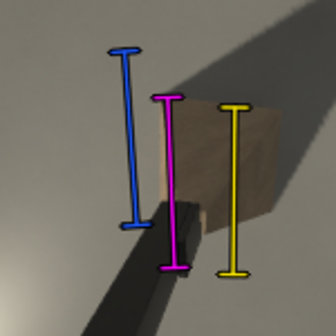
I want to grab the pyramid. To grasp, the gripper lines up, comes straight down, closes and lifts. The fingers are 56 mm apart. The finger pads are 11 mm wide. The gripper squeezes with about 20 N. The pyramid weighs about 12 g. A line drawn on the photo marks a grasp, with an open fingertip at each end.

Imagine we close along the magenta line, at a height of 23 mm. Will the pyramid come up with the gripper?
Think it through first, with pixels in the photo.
Open fingertips: [174, 267] and [167, 97]
Way in: clear.
The fingers overlap it by 11 mm from their tips.
Width at the pads: 16 mm
Once gripped, the pads press on it about 25° from head-on.
Weight: about 12 g
Center of mass: [211, 173], 6 mm horizontally from the middle of where it's gripped
The pads can hold that.
Answer: Yes.
